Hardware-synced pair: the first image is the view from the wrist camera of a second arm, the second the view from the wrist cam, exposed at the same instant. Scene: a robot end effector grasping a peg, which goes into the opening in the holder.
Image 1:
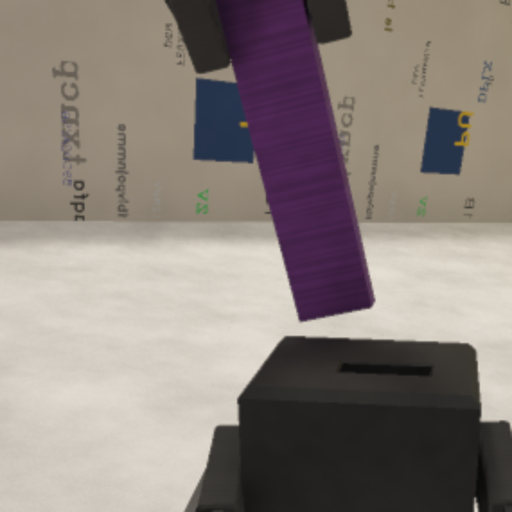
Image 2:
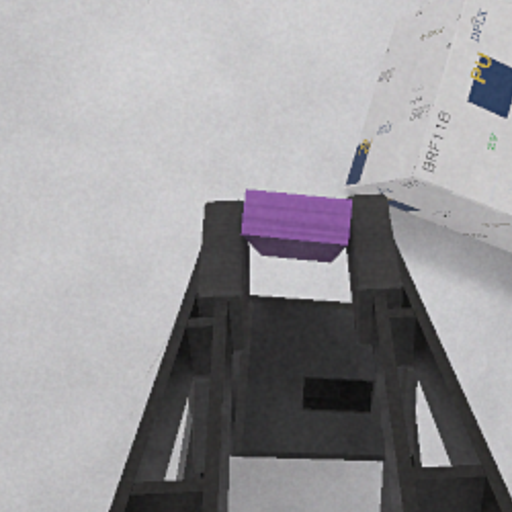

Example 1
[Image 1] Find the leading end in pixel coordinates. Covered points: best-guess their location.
[337, 311]

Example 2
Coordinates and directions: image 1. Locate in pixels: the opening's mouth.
[385, 368]

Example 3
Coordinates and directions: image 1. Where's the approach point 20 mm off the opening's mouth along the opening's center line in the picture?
[388, 248]

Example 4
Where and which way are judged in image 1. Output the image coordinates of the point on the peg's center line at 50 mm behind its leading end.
[273, 46]

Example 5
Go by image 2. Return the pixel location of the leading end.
[298, 244]

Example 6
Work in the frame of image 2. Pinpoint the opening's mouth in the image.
[339, 395]

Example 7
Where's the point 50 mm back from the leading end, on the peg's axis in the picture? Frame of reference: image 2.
[297, 227]

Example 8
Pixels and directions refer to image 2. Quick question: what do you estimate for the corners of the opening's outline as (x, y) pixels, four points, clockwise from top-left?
[306, 378], [373, 381], [371, 411], [303, 408]

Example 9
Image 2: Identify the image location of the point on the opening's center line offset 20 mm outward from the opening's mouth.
[366, 406]

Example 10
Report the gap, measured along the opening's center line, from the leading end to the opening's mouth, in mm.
2 mm

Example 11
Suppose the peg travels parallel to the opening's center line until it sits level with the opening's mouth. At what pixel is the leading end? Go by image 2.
[295, 244]

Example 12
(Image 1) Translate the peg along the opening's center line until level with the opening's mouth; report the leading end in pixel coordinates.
[337, 321]

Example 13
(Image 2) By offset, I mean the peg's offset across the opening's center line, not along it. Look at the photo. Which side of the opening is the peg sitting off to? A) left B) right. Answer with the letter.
A

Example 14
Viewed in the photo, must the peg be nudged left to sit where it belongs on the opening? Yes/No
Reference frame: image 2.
No

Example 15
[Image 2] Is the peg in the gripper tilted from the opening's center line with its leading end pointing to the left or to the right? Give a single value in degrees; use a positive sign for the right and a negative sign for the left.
+14

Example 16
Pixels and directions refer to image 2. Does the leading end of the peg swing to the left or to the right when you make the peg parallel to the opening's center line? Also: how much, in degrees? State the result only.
left, 14 degrees

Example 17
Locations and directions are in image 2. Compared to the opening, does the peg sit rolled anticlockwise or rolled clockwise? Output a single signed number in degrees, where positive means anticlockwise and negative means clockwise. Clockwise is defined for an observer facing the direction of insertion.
-1

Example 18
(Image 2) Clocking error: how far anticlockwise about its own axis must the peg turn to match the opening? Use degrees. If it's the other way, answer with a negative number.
+1

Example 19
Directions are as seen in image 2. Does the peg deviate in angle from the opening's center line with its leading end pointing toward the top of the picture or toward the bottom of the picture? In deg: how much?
down, 1 degree

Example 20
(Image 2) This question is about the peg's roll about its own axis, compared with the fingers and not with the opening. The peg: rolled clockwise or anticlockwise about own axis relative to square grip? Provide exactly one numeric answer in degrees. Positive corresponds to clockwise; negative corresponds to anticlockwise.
+8

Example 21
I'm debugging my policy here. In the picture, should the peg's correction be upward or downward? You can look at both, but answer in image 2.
Downward

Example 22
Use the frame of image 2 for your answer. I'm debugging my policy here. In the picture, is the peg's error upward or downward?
Upward

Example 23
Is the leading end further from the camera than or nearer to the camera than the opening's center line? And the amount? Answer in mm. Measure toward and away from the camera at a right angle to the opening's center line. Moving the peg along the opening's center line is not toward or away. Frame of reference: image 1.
further, 33 mm

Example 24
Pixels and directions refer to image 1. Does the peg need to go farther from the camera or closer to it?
Closer to the camera, by 33 mm.
